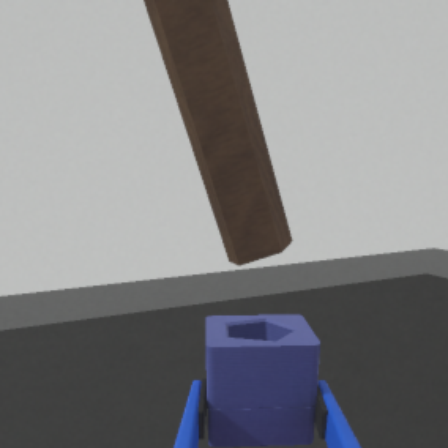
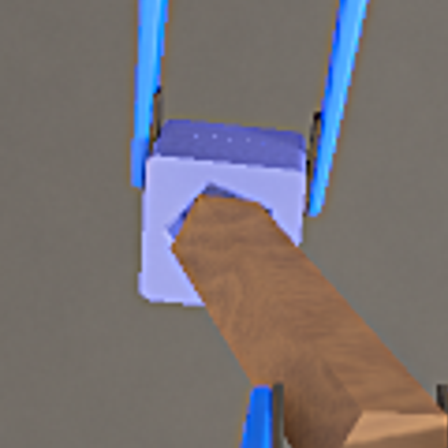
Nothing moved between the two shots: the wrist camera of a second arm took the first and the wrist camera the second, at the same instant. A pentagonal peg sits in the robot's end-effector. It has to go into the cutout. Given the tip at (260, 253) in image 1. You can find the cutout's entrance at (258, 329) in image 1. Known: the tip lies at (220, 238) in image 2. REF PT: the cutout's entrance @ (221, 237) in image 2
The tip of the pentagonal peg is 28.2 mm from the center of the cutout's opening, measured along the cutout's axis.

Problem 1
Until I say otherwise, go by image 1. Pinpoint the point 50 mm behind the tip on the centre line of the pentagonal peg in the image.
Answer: (208, 80)
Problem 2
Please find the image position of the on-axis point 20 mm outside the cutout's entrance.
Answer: (259, 273)
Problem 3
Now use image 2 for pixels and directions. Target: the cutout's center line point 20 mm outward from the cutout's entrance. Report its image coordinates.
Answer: (216, 265)
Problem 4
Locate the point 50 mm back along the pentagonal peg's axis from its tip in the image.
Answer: (290, 333)
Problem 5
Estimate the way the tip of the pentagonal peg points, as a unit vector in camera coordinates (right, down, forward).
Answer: [-0.32, -0.46, 0.83]
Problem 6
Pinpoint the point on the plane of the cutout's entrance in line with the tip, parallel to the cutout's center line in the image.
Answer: (228, 200)
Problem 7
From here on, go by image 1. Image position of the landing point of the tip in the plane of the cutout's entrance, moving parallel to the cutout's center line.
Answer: (258, 337)
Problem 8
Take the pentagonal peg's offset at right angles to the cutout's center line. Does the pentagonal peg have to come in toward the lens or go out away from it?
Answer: out
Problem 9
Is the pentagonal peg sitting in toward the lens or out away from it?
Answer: in
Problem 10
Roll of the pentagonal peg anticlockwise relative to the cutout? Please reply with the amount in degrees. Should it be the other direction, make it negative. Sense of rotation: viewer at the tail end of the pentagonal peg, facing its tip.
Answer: 12
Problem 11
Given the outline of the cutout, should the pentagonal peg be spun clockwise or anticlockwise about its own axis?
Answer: clockwise
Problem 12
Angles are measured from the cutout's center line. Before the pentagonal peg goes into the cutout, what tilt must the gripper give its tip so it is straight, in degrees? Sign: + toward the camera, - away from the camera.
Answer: +2°
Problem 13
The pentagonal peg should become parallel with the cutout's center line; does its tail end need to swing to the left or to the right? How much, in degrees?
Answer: right, 18°
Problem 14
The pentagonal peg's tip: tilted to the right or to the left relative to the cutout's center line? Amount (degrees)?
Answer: right, 18°
